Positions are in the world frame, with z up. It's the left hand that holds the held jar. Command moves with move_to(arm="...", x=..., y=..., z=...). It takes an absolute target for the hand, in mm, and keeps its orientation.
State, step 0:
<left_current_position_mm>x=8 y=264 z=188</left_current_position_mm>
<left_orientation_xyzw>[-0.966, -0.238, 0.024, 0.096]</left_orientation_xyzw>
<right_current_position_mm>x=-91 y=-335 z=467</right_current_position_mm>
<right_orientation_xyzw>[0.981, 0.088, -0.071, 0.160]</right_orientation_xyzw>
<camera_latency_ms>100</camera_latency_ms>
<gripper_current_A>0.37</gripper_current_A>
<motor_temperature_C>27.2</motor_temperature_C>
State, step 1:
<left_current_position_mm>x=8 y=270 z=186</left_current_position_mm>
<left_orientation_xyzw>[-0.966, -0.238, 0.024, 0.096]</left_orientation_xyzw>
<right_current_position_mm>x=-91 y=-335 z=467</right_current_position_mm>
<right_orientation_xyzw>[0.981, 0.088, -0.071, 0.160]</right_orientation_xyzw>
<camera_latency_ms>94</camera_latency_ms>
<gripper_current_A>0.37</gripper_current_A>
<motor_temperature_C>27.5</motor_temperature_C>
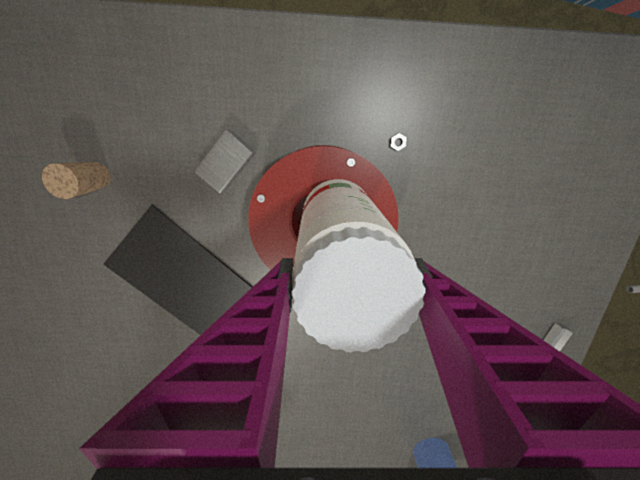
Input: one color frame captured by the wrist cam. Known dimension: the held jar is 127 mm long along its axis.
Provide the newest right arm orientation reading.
[0.981, 0.088, -0.071, 0.160]
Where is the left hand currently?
x=8 y=270 z=186
